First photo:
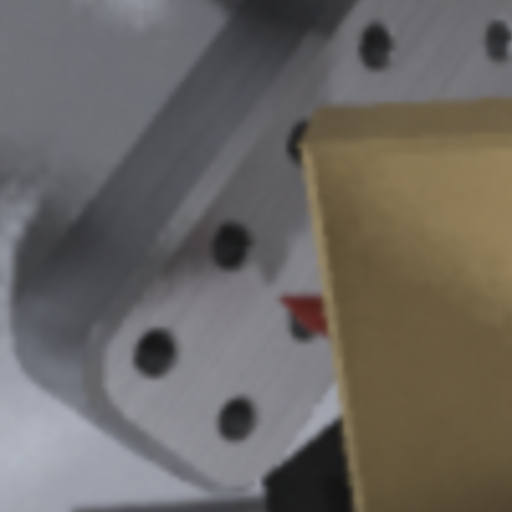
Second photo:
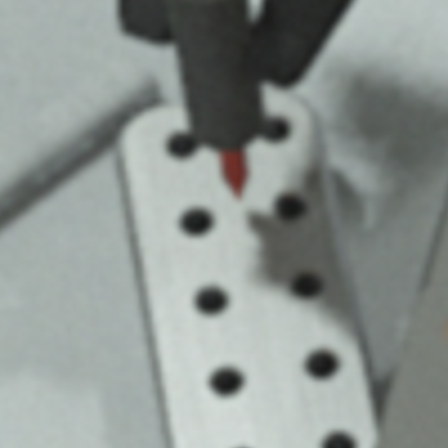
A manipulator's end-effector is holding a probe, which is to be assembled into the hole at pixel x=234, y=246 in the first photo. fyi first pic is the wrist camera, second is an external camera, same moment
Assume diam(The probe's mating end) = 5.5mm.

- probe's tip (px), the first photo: [281, 298]
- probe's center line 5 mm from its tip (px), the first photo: [305, 307]
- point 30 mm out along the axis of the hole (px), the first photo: [388, 302]
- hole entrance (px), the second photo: [290, 205]
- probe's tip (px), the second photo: [239, 199]
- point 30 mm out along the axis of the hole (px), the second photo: [278, 111]
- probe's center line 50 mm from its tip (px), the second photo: [214, 37]
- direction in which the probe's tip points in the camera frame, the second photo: [0.00, 0.48, 0.88]
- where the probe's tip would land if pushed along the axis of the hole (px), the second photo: [240, 207]
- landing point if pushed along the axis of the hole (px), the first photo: [268, 293]
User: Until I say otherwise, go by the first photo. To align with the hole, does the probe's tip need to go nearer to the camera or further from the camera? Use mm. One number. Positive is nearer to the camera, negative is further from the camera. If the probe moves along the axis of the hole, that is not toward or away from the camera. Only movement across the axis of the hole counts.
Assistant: 8.2
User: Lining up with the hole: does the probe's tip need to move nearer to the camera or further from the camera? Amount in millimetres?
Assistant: nearer, 8.2 mm
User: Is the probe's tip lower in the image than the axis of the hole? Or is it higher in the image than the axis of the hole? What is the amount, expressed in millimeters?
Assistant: lower, 4.3 mm
